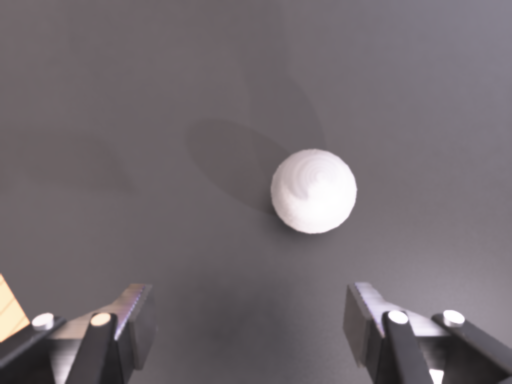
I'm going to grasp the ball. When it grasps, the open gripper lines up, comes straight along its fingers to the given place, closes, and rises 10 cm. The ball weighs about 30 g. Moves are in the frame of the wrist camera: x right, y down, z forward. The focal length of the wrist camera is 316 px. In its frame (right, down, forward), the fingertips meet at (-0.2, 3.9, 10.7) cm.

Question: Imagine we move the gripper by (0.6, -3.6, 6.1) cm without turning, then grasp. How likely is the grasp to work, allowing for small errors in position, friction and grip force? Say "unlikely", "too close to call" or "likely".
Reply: unlikely
